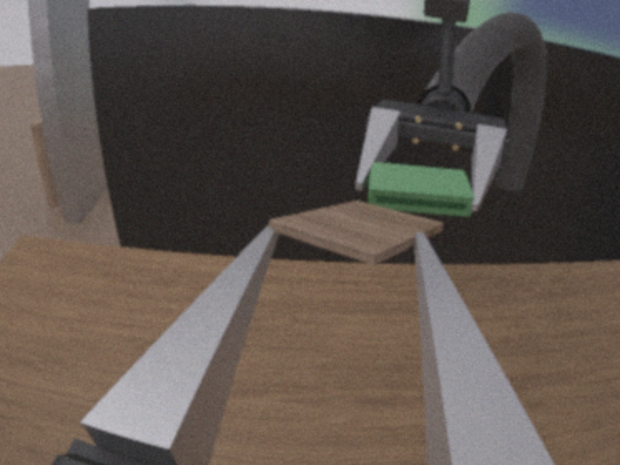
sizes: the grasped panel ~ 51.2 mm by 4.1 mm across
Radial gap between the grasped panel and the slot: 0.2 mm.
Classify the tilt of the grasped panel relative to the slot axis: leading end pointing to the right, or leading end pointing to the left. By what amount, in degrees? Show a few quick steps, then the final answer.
Leading end at (397, 215)
50 mm back along its center line: (346, 232)
If it were straight, that would be at (400, 271)
The difference has a component of 49.6 px to the left
At about 2.33 px/mm, that's 49.6 / 2.33 = 21.3 mm
Its back end leans asin(21.3 / 50) = 25° that way, so its leading end points to the right
Final answer: 25° right

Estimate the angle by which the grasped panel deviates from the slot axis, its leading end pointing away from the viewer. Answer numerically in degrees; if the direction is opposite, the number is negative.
23

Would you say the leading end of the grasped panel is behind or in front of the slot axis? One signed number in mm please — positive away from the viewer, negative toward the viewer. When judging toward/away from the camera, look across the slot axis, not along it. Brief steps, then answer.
Leading end at (397, 215), slot at (421, 203)
Gap along the axis ≈ 15.6 mm
Pushed straight in, it lands at (396, 201)
Its miss has a component of 4.4 px toward the viewer
Scale that way ≈ 1.59 px/mm
Offset = 4.4 / 1.59 = 2.8 mm
Final answer: -2.8

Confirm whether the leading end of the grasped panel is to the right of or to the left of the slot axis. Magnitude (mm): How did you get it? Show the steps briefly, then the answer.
Leading end at (397, 215), slot at (421, 203)
Gap along the axis ≈ 15.6 mm
Pushed straight in, it lands at (396, 201)
Its miss has a component of 24.6 px to the left
Scale that way ≈ 1.79 px/mm
Offset = 24.6 / 1.79 = 13.7 mm
Final answer: 13.7 mm left
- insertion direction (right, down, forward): [0.06, -0.40, 0.91]
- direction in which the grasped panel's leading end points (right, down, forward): [0.52, -0.06, 0.85]
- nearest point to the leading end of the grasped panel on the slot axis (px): (423, 216)
